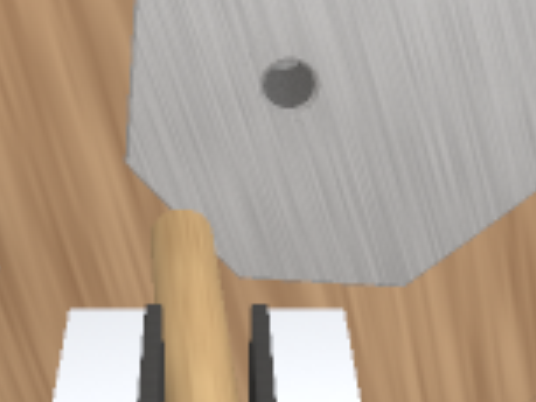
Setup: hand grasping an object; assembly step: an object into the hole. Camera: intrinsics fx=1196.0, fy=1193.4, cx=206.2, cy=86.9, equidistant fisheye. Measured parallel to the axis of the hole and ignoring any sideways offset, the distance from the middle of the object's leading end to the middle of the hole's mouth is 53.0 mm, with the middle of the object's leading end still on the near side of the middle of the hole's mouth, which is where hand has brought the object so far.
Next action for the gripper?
Tilt the object's back end 4° left and 3° toward the camera, pivoting on its tip. Shift the object 17.0 mm right and 2.4 mm away from the camera. Then push it straight in.
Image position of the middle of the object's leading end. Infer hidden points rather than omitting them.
(181, 235)
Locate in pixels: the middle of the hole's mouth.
(289, 86)
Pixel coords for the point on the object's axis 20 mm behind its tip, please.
(192, 329)
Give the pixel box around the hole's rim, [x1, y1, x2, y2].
[263, 62, 314, 110]
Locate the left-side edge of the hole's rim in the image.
(263, 88)
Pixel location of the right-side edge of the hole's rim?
(314, 85)
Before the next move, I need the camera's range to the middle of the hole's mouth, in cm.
20.1 cm
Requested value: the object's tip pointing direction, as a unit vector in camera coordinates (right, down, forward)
[-0.08, -0.43, 0.90]
